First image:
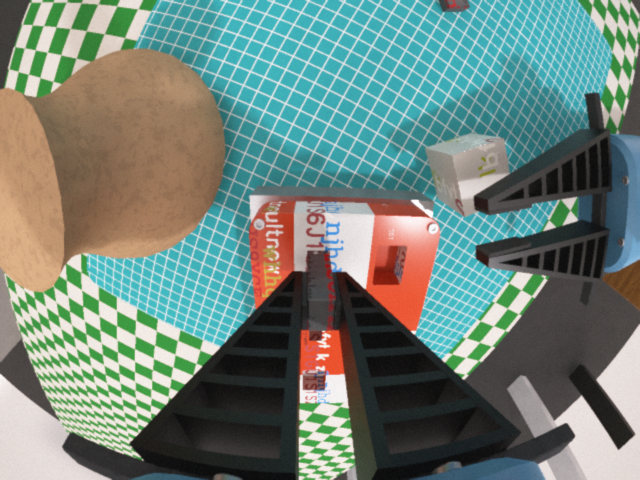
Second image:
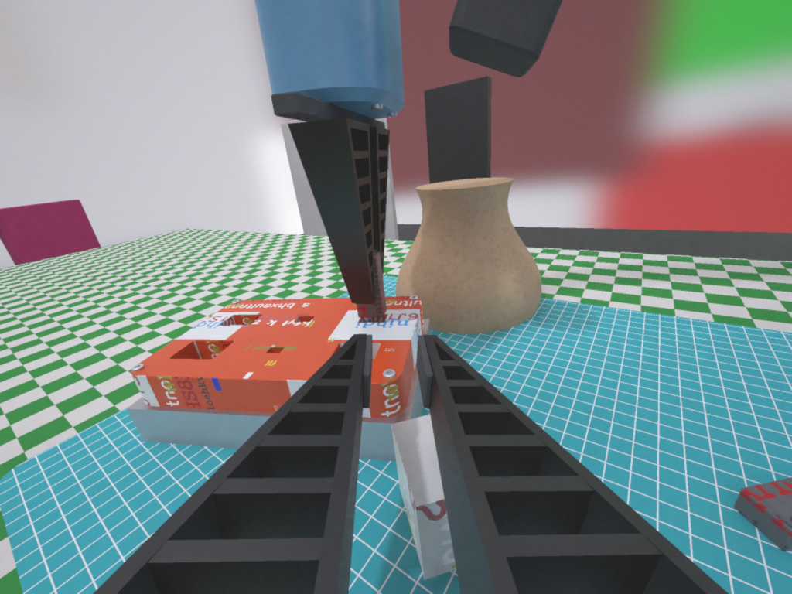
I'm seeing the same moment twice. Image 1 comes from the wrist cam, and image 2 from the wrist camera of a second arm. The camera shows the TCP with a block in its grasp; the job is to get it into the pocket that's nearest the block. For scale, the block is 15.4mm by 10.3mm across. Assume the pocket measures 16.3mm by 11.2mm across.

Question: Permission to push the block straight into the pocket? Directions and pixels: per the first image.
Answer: Yes. It's lined up and straight, so guide it straight in.
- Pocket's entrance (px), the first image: (318,265)
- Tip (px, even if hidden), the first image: (318,267)
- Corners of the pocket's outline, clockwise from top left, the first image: (306,250), (330,250), (328,279), (306,279)
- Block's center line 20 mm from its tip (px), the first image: (319,291)
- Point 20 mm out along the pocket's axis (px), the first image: (319,288)
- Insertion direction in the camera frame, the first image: [-0.03, -0.40, 0.92]
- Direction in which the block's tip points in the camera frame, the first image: [-0.03, -0.40, 0.92]
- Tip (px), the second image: (372,314)
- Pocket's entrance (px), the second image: (373,318)
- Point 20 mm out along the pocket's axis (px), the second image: (368,287)
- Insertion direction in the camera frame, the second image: [0.10, 0.92, 0.38]
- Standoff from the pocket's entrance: 3 mm
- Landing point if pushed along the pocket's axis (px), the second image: (373,318)
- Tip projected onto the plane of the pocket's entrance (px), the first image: (318,265)

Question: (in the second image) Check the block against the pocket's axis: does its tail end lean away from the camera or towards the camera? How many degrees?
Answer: 0°
